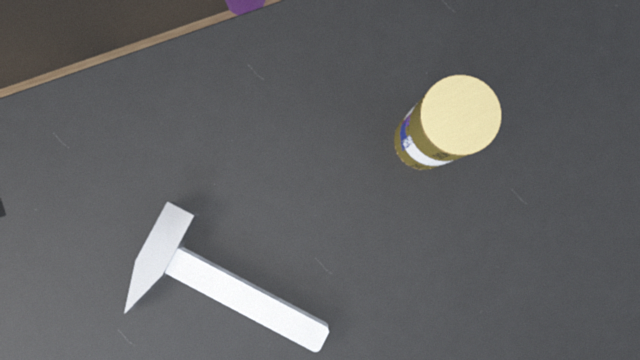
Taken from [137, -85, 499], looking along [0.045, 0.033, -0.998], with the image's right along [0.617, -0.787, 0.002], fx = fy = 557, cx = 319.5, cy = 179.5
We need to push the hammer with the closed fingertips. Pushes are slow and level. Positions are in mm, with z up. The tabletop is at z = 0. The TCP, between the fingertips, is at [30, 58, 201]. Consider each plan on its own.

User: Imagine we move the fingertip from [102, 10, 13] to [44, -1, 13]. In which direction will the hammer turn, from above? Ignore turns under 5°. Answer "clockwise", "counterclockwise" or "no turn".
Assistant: no turn

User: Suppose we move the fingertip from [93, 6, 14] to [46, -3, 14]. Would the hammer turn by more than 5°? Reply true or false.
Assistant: false

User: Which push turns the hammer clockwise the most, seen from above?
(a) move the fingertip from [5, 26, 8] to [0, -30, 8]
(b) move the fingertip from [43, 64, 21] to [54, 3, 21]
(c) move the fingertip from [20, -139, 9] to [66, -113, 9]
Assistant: (b)
